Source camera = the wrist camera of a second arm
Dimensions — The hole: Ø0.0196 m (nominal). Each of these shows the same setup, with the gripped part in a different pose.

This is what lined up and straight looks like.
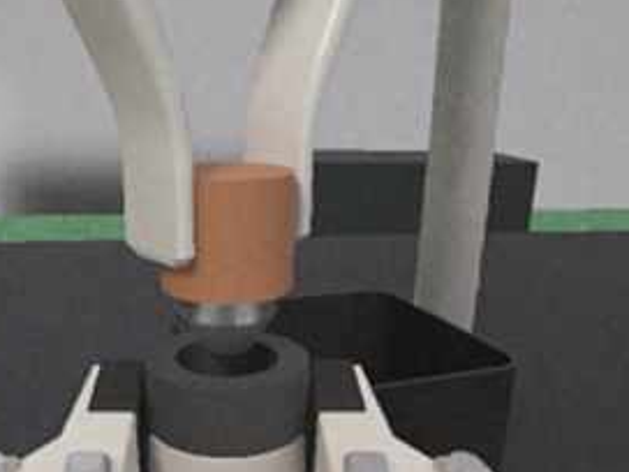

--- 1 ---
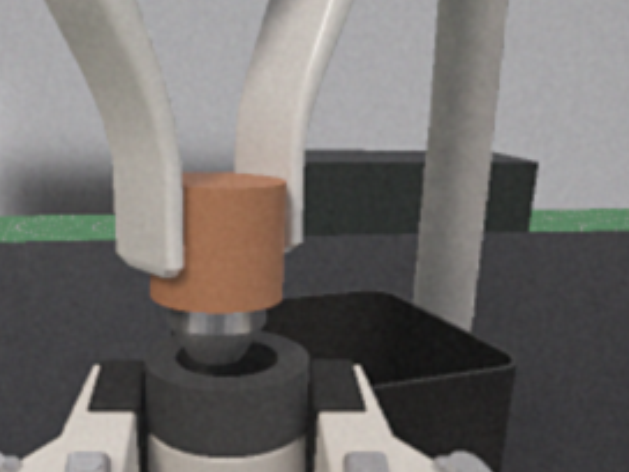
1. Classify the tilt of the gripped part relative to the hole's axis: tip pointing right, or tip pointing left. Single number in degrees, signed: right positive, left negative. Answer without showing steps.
-1.1

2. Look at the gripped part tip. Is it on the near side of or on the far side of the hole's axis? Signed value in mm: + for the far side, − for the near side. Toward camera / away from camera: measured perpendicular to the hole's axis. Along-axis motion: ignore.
-1.5

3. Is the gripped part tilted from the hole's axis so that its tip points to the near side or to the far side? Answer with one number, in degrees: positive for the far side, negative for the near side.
-1.7

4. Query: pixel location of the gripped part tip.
(215, 355)

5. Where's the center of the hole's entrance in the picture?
(226, 356)

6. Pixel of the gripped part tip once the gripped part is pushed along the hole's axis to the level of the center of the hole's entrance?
(215, 359)
